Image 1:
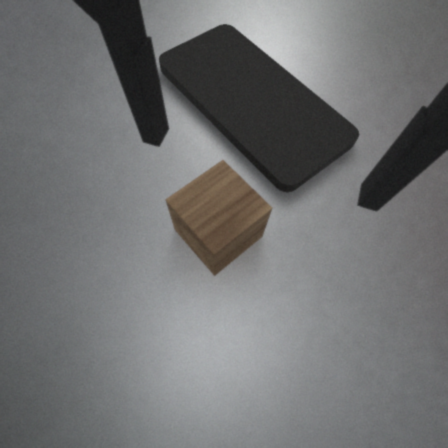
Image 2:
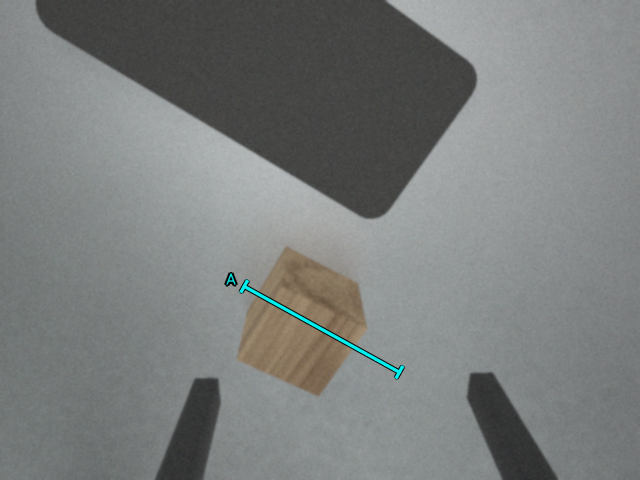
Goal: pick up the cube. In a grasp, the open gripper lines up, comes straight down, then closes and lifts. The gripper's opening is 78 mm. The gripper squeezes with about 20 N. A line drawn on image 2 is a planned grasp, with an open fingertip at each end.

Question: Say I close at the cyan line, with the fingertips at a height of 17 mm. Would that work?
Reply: Yes.
